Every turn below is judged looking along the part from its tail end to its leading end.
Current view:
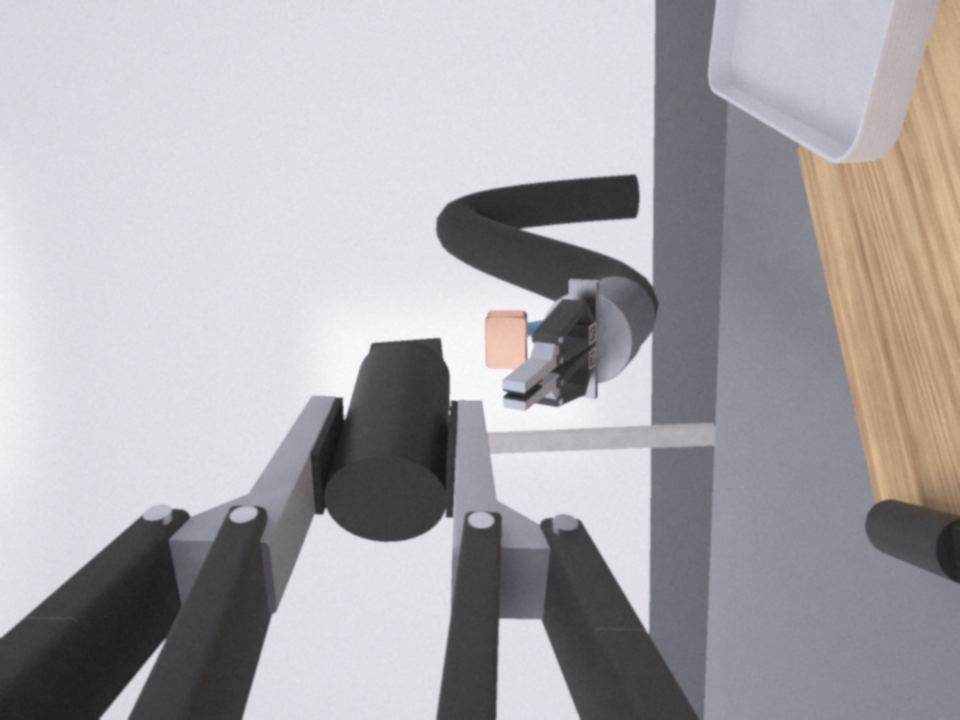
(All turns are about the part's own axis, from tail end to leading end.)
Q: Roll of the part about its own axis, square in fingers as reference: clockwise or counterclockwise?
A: counterclockwise

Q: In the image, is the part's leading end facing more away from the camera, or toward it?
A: away

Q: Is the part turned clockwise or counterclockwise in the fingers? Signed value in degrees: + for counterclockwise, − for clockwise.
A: 7
